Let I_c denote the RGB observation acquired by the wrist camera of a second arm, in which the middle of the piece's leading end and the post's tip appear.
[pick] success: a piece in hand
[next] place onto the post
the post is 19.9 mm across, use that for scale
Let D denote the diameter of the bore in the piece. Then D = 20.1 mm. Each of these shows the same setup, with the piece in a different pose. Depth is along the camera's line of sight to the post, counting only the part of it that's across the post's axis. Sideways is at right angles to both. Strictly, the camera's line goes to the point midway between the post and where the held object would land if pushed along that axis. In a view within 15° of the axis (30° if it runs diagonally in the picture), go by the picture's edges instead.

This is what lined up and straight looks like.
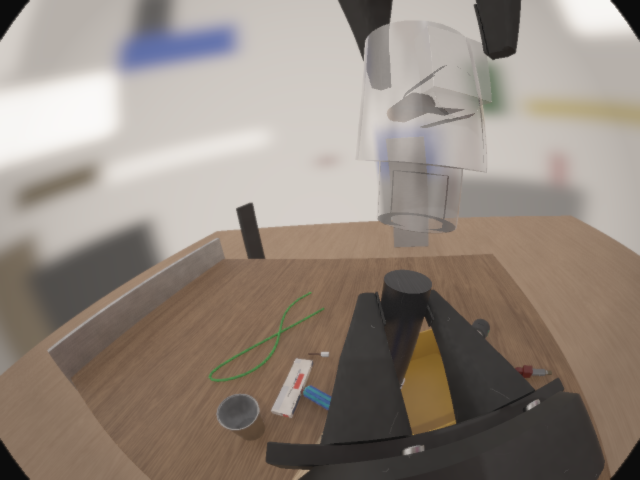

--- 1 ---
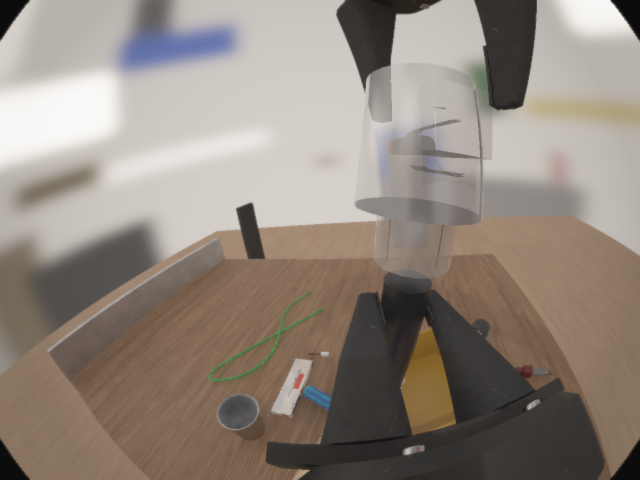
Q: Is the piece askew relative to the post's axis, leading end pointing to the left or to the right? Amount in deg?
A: 0°

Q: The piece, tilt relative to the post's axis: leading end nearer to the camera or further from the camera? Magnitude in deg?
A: 0°

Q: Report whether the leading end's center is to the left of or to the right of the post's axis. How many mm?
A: 0 mm

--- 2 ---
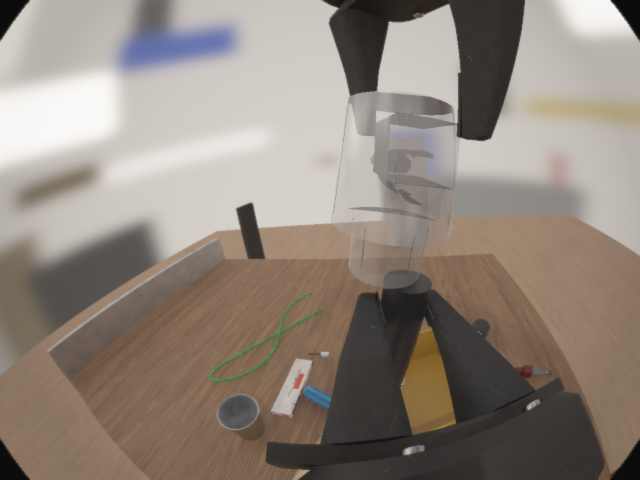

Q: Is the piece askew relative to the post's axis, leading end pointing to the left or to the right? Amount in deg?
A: Left, 3°

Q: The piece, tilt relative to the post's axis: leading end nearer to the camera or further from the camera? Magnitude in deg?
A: Further, 3°

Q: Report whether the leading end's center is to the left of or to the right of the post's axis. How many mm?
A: Left, 11 mm
